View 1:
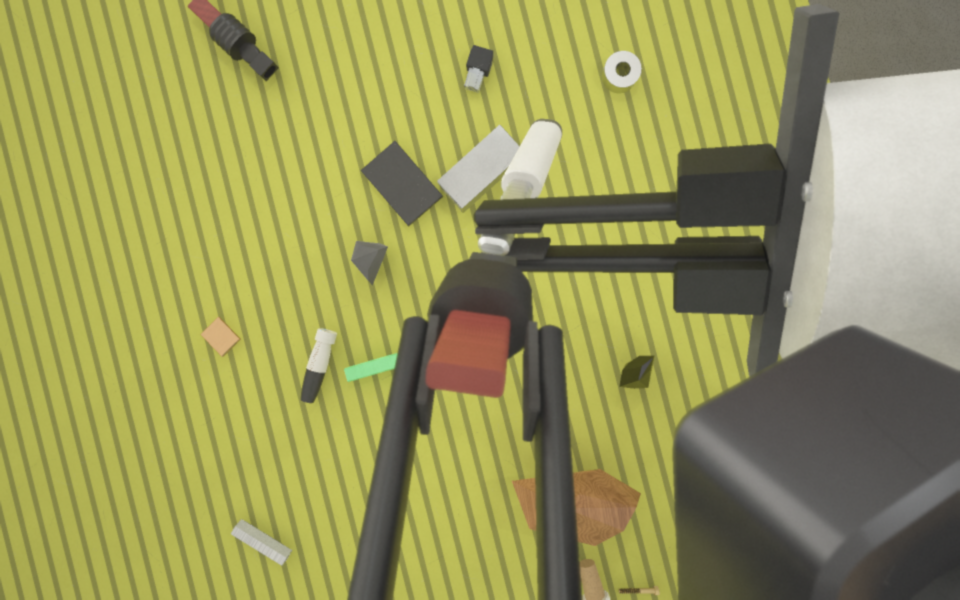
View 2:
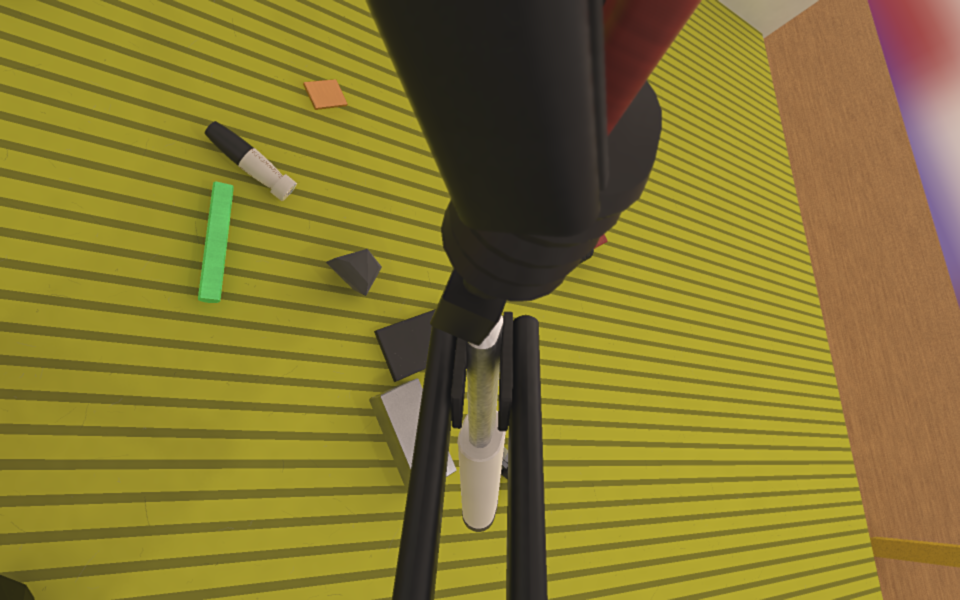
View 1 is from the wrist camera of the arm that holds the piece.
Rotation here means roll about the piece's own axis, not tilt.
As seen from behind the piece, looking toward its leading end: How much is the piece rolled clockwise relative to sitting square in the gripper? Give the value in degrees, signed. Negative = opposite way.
+3
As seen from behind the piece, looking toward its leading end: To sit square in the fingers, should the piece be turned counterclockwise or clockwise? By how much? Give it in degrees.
counterclockwise, 3 degrees
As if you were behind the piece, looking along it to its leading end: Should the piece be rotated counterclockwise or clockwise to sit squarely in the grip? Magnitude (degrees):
counterclockwise, 3 degrees
